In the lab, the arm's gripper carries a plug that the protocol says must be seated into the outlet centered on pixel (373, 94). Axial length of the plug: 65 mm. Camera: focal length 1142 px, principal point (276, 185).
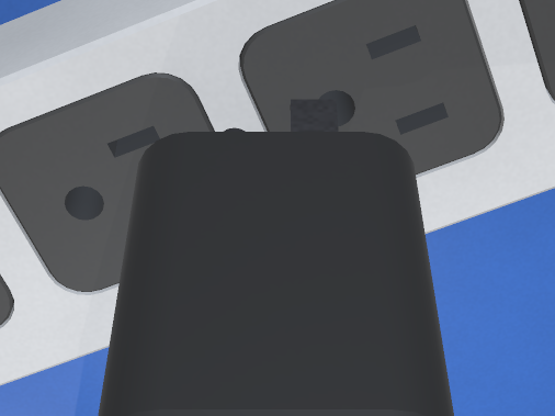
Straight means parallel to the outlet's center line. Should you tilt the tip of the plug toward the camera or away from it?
away

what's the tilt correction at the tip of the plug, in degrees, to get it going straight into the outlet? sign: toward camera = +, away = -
-8°

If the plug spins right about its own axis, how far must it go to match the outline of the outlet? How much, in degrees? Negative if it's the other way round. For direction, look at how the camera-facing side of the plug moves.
-21

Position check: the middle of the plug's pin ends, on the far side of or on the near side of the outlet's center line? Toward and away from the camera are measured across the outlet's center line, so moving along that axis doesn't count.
Far side

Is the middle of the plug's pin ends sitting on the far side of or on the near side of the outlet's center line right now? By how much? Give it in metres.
Far side, 0.0028 m

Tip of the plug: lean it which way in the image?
Left

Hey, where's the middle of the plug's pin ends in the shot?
(276, 139)

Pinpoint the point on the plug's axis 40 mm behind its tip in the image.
(276, 342)

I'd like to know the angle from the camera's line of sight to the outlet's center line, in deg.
26°

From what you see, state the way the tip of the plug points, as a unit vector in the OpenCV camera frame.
[0.00, -0.61, 0.79]

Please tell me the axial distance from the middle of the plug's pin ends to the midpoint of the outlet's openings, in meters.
0.0024 m

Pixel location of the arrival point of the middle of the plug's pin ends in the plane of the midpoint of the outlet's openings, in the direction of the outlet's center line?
(275, 132)

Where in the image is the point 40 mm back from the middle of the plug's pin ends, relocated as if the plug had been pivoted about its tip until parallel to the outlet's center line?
(293, 301)
